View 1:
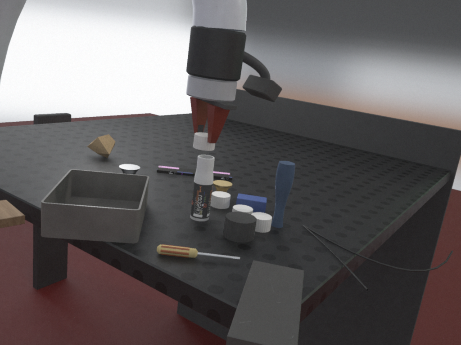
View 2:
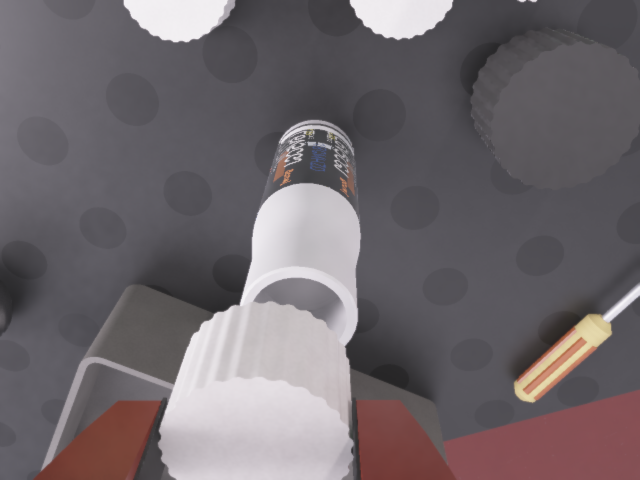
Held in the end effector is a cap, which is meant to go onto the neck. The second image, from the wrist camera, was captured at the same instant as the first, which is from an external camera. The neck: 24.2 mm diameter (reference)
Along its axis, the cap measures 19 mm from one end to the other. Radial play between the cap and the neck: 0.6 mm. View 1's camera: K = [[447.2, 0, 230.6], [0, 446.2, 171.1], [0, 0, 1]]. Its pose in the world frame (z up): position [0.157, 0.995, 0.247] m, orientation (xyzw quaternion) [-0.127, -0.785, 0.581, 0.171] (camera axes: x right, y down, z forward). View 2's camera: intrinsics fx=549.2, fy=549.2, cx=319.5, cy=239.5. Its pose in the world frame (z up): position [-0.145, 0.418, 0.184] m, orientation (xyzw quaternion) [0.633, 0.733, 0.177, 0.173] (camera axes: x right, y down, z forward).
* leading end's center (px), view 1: (203, 147)
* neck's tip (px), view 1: (206, 156)
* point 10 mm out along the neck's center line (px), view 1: (207, 150)
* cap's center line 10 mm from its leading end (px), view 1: (204, 141)
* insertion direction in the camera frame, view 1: [-0.12, 0.96, 0.27]
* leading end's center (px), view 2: (267, 369)
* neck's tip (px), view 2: (298, 318)
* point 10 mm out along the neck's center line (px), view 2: (294, 350)
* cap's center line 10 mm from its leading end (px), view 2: (262, 408)
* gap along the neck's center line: 12 mm
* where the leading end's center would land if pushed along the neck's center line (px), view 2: (274, 329)
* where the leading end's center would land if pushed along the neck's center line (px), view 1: (202, 155)
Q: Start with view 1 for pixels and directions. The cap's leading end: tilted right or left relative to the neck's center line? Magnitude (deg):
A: 1° left
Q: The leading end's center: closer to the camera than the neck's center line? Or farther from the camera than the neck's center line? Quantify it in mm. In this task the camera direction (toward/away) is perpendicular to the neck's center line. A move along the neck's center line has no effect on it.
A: 3 mm farther
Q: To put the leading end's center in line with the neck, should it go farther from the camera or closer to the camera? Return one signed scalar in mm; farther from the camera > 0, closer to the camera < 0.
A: -3
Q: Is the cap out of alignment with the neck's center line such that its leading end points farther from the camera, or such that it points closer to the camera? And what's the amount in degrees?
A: 1° farther
